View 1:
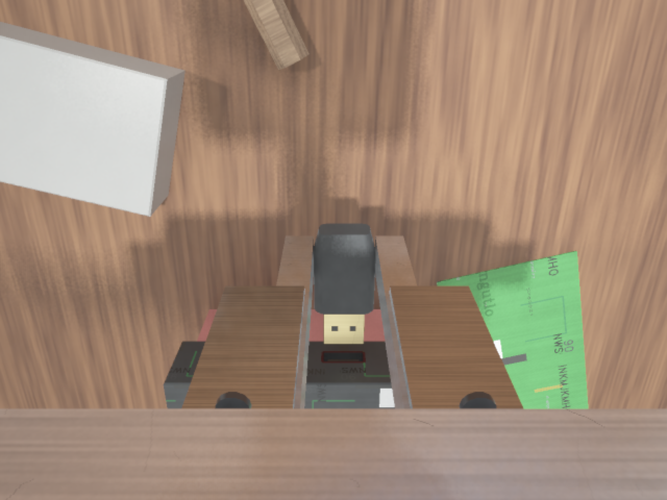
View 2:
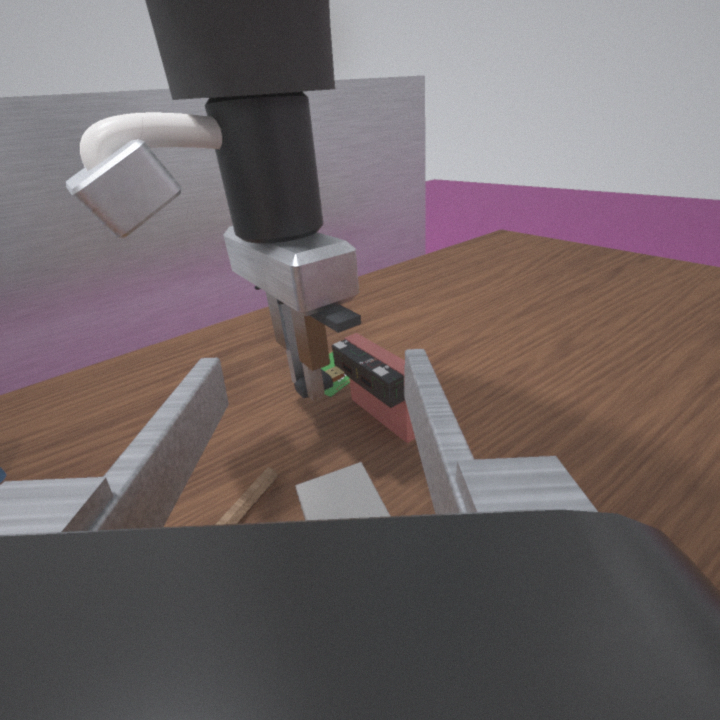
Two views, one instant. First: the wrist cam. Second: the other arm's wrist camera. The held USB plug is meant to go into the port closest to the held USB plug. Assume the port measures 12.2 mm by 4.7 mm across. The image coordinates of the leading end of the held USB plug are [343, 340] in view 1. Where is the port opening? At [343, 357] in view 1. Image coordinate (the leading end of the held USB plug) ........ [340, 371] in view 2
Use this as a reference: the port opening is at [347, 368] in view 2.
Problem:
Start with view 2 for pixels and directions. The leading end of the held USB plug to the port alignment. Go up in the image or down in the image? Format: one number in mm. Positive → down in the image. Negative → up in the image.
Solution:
0.0
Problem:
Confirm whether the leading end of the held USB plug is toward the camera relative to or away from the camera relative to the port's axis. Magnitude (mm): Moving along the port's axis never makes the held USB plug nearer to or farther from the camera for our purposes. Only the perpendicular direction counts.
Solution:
0.0 mm
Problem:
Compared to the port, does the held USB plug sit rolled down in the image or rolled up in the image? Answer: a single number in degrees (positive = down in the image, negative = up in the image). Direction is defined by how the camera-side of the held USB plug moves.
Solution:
0
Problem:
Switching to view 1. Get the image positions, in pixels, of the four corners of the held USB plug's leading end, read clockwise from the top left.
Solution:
[323, 336], [362, 336], [363, 344], [323, 344]
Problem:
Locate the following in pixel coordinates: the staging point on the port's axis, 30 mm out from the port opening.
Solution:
[344, 270]
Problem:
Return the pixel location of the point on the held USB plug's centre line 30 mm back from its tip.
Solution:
[344, 250]
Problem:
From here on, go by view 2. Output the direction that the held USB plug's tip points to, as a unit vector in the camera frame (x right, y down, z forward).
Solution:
[0.81, -0.37, 0.46]
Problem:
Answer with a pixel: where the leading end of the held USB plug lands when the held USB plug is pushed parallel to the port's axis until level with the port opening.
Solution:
[347, 368]
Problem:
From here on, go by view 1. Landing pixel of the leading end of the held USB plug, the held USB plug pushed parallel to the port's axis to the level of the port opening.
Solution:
[343, 357]
